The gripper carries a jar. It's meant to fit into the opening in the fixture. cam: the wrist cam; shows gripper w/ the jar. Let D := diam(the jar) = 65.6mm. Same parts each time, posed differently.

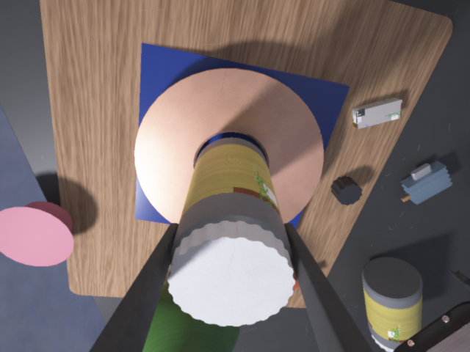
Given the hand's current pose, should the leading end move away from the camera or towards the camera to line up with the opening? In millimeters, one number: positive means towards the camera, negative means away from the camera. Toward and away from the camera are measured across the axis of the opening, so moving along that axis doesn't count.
0.0

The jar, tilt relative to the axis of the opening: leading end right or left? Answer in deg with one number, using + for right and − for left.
0

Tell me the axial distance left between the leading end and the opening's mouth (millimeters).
8.9 mm

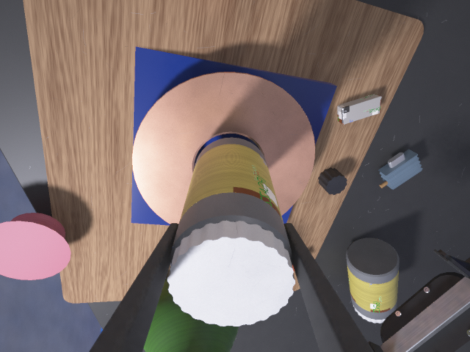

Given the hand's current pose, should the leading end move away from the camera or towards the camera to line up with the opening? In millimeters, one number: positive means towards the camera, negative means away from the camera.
-3.8

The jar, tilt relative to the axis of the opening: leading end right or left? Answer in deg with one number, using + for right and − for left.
7

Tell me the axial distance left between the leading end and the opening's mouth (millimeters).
16.0 mm
